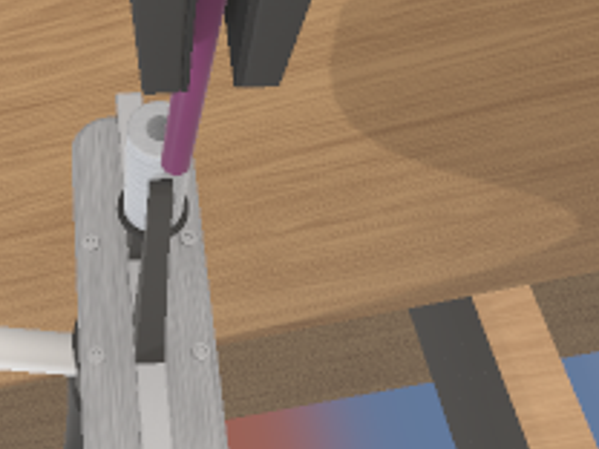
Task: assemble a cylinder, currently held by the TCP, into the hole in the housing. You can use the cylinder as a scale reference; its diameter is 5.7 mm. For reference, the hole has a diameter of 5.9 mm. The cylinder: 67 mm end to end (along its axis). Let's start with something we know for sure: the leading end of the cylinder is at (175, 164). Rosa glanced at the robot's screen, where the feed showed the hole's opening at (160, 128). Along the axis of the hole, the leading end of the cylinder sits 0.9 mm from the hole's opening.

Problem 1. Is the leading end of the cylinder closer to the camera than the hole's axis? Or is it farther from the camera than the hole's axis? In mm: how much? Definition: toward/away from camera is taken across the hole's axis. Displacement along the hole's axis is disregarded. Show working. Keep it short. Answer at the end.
Tip at (175, 164), hole at (160, 128)
Gap along the axis ≈ 0.9 mm
Pushed straight in, it lands at (174, 166)
Its miss has a component of 36.7 px closer to the camera
Scale that way ≈ 4.44 px/mm
Offset = 36.7 / 4.44 = 8.3 mm
Final answer: Closer, 8.3 mm
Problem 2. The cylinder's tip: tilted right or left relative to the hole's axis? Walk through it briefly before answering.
Tip at (175, 164)
30 mm back along its center line: (192, 72)
If it were straight, that would be at (187, 71)
The difference has a component of 5.0 px right
At about 6.3 px/mm, that's 5.0 / 6.3 = 0.8 mm
Its back end leans asin(0.8 / 30) = 2° that way, so its tip points left
Final answer: Left
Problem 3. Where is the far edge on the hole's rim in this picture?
(162, 115)
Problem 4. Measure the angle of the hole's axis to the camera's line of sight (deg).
32 deg
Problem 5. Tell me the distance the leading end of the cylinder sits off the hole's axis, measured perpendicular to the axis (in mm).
9.0 mm
